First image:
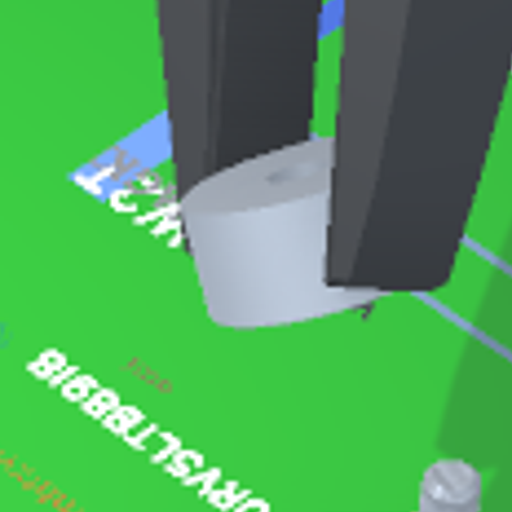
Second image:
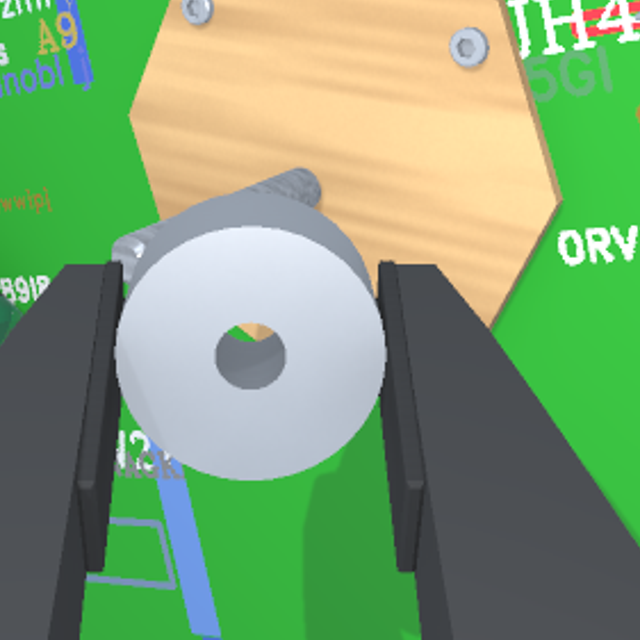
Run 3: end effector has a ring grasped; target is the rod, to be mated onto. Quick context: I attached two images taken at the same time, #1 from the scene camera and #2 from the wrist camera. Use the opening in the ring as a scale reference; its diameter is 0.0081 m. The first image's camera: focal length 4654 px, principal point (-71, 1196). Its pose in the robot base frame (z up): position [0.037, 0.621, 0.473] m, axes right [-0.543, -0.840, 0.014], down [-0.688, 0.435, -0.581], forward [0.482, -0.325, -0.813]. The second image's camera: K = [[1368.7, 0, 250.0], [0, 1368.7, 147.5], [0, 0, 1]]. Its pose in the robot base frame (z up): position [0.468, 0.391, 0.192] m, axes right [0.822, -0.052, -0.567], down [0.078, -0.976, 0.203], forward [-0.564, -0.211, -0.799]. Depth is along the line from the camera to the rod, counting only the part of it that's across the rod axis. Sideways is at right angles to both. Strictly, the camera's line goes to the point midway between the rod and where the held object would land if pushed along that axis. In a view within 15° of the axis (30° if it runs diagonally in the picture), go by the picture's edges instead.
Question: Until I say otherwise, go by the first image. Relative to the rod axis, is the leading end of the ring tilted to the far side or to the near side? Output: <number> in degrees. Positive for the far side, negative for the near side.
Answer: -28
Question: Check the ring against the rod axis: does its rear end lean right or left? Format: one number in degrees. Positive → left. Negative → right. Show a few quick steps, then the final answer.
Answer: Leading end at (327, 284)
10 mm back along its center line: (307, 209)
If it were straight, that would be at (333, 225)
The difference has a component of 28.8 px left
At about 7.97 px/mm, that's 28.8 / 7.97 = 3.6 mm
Its rear end leans asin(3.6 / 10) = 21° that way, so its leading end points right
So: 21
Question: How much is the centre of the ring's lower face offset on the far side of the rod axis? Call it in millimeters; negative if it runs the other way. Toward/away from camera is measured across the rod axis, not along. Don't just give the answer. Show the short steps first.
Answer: The first image: leading end at (327, 284), rod at (453, 475)
The second image: leading end at (250, 310), rod at (126, 263)
Let g be the gap along the axis, d the offset away from the first image's camera, and s the offset to the right in the first image
s ≈ -18.9 mm
In the first image it looks 21.5 mm out along the axis: 0.71 g + 0.71 d + 0.02 s = 21.5
In the second image it looks -11.9 mm out along the axis: 0.69 g - 0.29 d + 0.66 s = -11.9
Solving: g = 9.7 mm, d = 21.1 mm
So: 21.1
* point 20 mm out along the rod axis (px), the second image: (27, 304)
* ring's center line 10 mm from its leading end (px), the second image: (250, 340)
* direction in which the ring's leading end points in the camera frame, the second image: [0.00, -0.23, 0.97]
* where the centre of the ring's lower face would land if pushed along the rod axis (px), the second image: (293, 288)
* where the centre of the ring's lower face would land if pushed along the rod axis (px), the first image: (320, 341)
